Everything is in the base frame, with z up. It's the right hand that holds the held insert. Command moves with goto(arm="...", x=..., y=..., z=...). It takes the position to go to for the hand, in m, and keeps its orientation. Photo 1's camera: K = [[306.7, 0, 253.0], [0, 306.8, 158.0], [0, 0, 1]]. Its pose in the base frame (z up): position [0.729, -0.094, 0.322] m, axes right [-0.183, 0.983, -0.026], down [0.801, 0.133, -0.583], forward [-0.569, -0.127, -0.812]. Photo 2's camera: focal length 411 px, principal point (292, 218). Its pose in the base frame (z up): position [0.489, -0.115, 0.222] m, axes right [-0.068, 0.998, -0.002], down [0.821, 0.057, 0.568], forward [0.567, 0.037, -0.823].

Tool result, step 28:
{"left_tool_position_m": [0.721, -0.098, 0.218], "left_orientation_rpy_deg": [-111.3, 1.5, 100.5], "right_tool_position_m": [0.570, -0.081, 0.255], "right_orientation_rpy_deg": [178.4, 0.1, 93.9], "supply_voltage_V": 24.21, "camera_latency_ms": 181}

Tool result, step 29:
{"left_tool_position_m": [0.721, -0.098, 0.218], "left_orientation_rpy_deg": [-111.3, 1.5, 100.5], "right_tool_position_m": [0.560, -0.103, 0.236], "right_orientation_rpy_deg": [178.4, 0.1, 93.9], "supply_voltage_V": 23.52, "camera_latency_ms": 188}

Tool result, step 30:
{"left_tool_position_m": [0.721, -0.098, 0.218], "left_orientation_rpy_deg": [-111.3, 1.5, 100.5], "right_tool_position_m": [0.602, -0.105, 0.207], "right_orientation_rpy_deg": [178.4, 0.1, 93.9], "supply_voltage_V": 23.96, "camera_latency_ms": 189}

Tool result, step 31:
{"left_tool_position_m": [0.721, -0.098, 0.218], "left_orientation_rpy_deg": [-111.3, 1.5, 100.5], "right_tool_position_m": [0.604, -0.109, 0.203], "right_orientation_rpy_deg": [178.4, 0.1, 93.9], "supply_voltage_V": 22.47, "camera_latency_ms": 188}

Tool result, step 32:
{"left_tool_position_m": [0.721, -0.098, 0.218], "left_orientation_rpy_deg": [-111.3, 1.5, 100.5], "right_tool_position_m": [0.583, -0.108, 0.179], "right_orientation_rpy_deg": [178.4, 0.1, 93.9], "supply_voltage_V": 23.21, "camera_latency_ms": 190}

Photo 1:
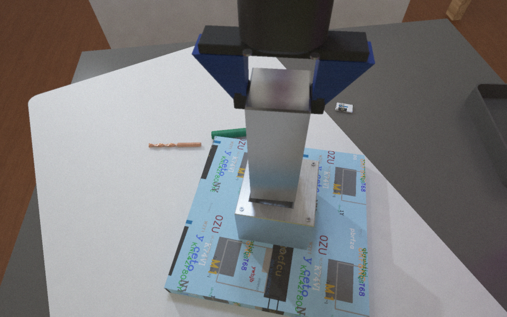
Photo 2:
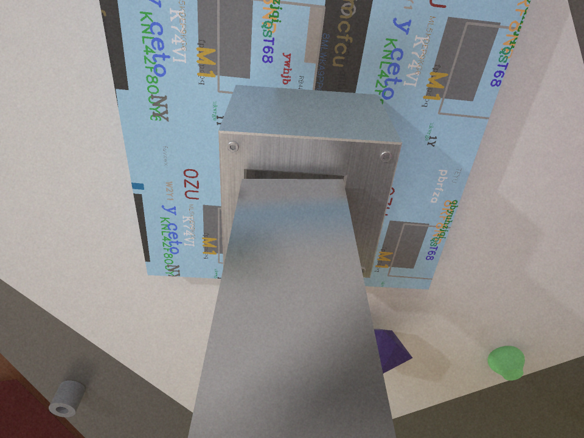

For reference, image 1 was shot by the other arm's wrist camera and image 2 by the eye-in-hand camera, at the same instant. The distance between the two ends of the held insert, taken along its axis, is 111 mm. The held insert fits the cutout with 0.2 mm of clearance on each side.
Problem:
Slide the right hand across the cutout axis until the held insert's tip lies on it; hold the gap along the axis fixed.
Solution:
goto(arm="right", x=0.584, y=-0.108, z=0.179)
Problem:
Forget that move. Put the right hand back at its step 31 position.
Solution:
goto(arm="right", x=0.604, y=-0.109, z=0.203)
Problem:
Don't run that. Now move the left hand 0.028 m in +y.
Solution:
goto(arm="left", x=0.721, y=-0.070, z=0.218)
